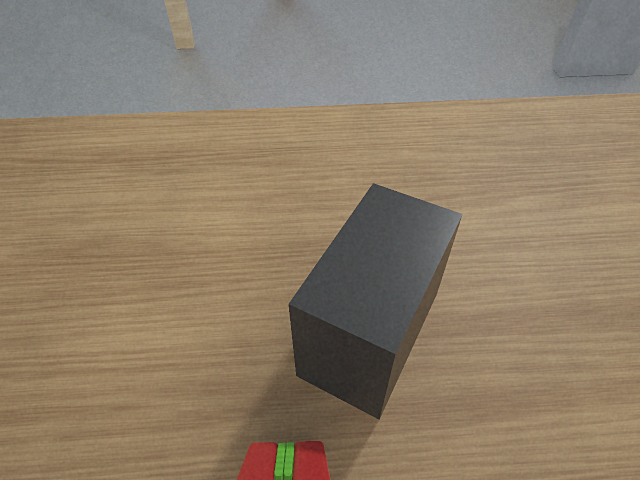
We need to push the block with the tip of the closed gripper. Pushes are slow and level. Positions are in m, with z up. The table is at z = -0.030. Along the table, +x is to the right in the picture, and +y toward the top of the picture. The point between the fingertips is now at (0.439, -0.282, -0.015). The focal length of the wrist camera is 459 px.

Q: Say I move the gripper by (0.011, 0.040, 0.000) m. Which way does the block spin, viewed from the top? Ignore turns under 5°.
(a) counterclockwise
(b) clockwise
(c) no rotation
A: b

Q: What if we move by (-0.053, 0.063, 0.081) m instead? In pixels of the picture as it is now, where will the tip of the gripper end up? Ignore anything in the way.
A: (68, 110)

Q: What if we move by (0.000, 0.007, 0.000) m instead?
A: (288, 442)
